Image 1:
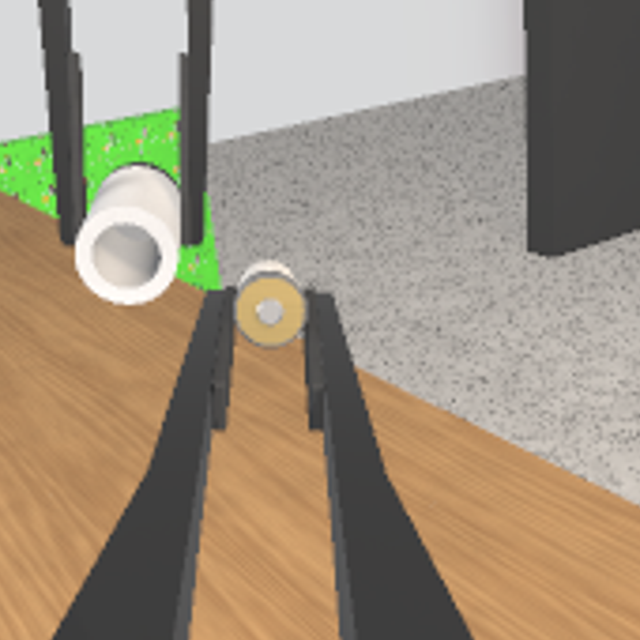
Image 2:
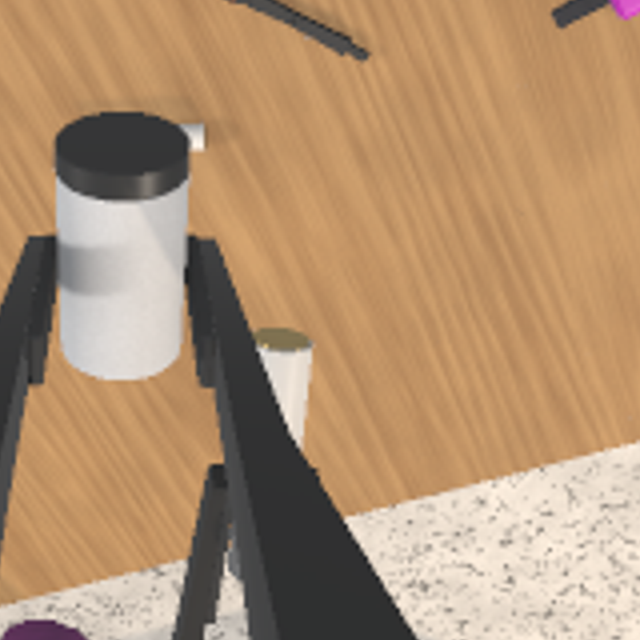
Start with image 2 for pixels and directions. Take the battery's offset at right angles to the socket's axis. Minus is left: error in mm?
25 mm
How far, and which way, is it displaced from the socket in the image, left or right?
25 mm right
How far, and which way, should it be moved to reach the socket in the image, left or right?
25 mm left
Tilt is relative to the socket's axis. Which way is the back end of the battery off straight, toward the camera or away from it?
Toward the camera, by 16°.
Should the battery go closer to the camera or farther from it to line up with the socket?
Closer
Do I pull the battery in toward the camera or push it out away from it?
Pull it in toward the camera, 8 mm.
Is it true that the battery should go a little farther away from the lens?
No
